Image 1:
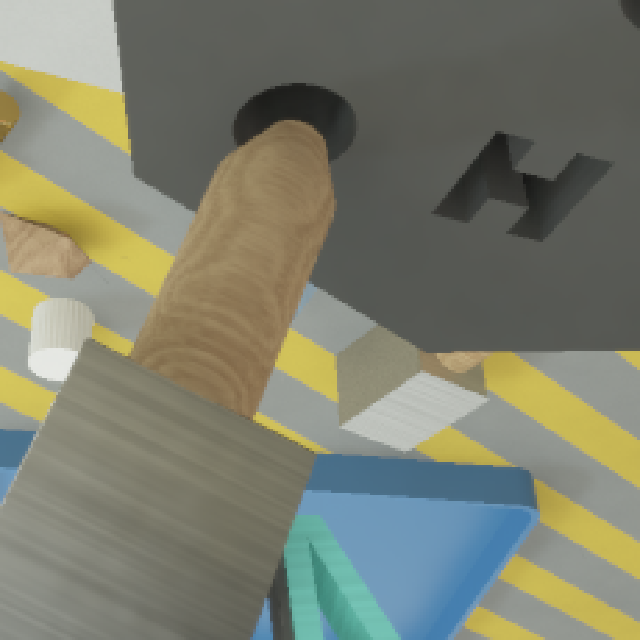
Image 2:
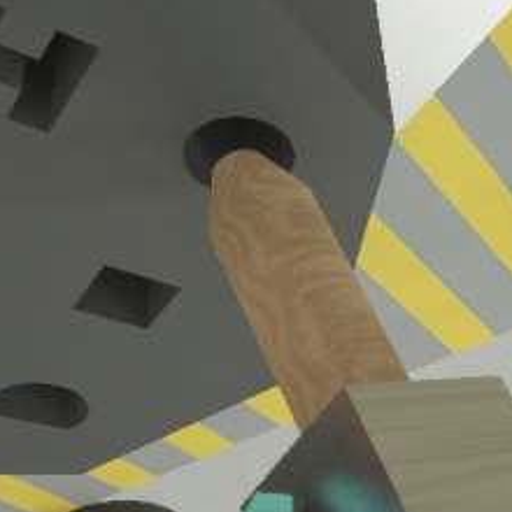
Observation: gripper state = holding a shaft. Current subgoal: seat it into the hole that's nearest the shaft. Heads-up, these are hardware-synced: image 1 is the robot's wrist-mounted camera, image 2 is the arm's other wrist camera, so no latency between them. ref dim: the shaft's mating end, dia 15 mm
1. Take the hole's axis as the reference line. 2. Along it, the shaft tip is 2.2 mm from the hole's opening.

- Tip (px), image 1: (297, 142)
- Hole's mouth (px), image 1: (294, 129)
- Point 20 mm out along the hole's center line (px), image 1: (300, 255)
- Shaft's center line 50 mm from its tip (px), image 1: (150, 479)
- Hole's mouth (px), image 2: (239, 157)
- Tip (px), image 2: (238, 168)
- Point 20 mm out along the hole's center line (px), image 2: (243, 268)
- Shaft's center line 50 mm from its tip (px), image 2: (387, 469)
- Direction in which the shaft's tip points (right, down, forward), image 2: [-0.46, -0.79, 0.42]
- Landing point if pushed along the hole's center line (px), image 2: (237, 156)
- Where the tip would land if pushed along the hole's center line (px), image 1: (296, 129)
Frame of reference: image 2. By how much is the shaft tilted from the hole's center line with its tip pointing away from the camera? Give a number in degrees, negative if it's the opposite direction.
-3.2
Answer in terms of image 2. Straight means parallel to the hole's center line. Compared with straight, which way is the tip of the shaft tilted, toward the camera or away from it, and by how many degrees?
Toward the camera, 3.2°
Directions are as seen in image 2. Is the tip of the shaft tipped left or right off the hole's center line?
Left
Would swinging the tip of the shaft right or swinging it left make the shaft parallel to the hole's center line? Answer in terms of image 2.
Right
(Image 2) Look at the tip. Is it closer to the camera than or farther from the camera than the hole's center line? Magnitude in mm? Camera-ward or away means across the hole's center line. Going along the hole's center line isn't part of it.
0.0 mm
